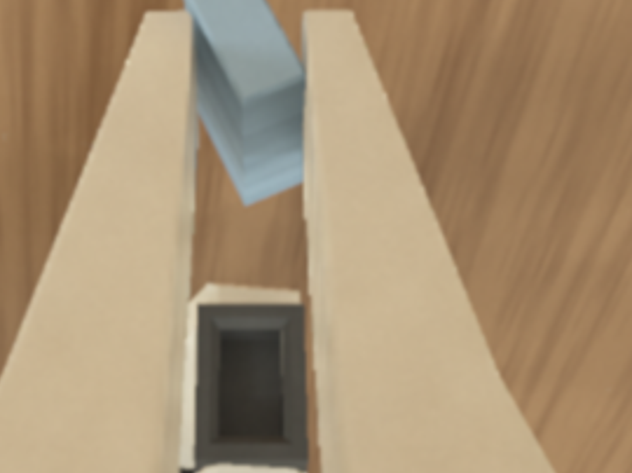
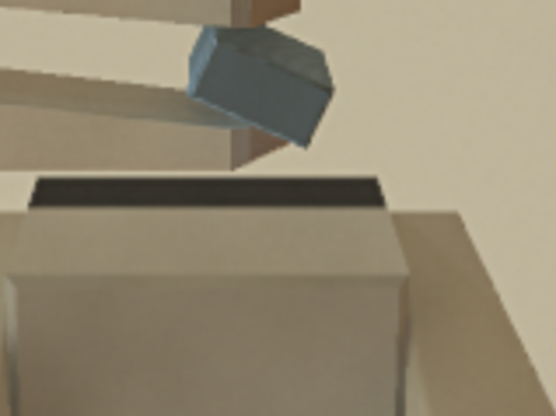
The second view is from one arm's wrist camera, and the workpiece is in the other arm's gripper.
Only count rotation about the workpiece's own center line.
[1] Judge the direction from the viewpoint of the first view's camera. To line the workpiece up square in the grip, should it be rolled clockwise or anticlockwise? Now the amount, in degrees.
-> 24.5° clockwise

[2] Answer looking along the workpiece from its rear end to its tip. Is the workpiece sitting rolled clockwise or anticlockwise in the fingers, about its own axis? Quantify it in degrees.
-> 24.5° anticlockwise

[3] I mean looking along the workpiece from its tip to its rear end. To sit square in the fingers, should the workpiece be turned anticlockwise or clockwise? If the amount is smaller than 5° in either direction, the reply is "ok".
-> anticlockwise
